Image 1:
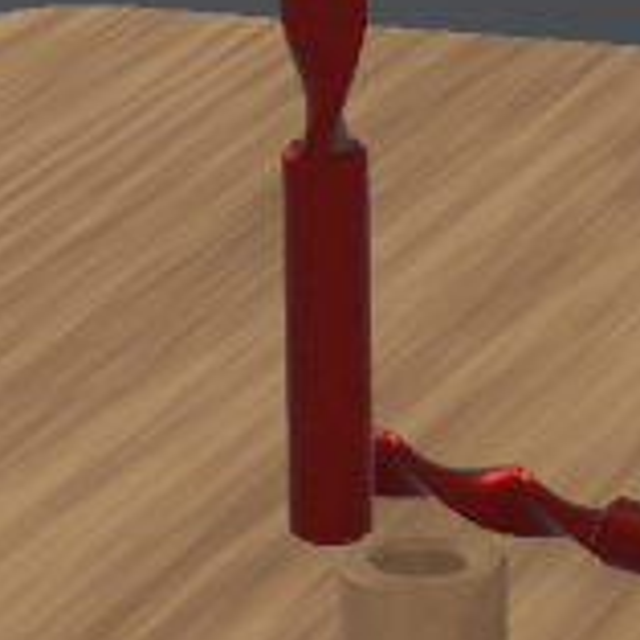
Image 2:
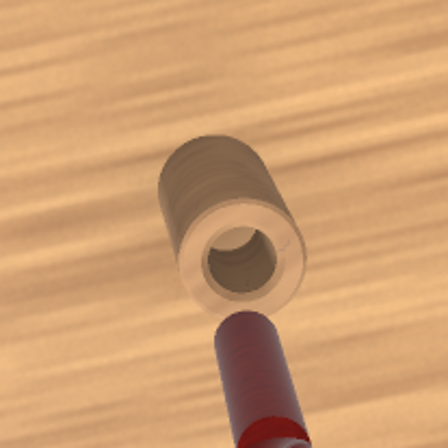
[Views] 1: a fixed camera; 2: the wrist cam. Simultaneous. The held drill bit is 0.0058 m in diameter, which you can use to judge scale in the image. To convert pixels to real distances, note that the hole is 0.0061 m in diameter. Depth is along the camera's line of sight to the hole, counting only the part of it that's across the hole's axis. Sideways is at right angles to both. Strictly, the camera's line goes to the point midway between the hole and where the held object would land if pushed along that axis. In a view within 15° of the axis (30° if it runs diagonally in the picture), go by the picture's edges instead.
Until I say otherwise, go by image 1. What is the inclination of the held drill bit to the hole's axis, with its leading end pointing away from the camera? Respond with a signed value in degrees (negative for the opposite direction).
-2

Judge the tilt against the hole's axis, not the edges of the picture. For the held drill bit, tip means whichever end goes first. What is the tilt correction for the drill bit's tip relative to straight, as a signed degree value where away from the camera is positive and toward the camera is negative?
+2°

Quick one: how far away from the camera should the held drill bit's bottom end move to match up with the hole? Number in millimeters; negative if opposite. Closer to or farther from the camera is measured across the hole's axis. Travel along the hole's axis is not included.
-4

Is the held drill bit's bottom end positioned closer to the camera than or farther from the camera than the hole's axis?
farther

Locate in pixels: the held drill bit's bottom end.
(331, 534)

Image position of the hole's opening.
(422, 556)

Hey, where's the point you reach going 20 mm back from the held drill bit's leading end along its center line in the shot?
(326, 247)

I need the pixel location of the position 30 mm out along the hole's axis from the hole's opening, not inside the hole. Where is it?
(419, 119)

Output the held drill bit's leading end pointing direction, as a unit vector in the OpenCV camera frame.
[0.05, 0.94, 0.35]

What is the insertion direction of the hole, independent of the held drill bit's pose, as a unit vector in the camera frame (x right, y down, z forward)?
[0.05, 0.92, 0.38]

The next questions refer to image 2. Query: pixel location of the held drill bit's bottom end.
(245, 339)

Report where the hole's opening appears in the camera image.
(243, 261)

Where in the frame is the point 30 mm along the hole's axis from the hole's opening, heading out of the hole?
(287, 370)

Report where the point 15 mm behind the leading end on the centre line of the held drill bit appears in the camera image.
(260, 398)

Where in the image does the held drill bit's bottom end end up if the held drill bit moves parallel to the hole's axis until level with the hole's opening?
(245, 338)

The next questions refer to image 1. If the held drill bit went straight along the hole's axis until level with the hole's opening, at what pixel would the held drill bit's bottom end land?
(331, 538)
